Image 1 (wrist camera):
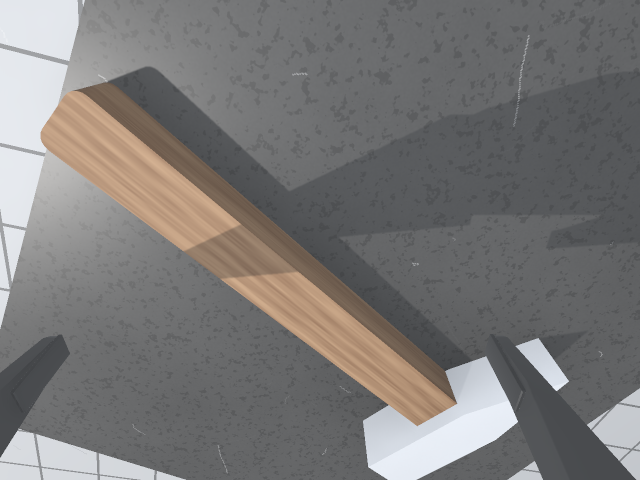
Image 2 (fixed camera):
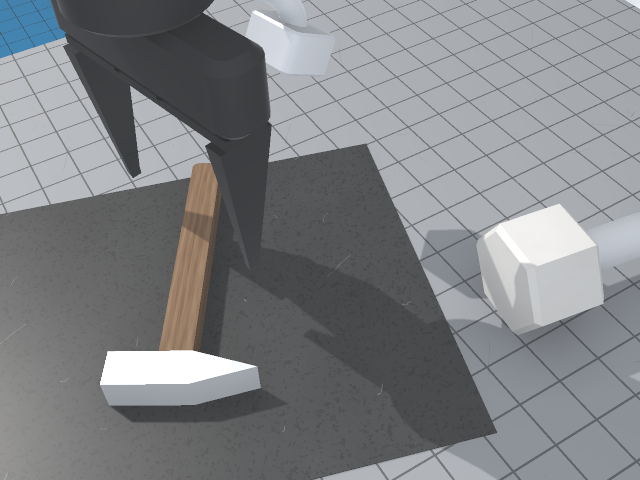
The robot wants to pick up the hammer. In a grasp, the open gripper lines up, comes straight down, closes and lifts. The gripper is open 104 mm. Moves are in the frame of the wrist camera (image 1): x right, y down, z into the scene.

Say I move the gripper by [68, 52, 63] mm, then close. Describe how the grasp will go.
It's held firmly, and lifts cleanly.

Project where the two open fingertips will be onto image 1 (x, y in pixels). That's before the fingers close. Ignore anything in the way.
[332, 428] and [583, 427]

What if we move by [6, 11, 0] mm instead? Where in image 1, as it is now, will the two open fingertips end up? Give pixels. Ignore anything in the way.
[91, 389] and [510, 388]
